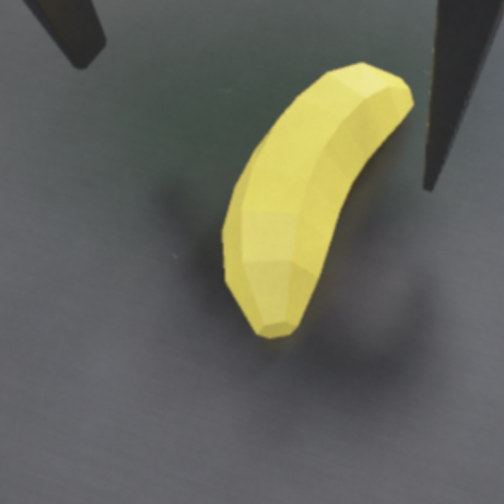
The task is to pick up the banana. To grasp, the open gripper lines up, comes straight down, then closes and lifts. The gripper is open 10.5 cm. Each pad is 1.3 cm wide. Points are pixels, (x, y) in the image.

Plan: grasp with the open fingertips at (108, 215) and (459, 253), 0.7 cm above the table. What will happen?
It's held firmly, and lifts cleanly.
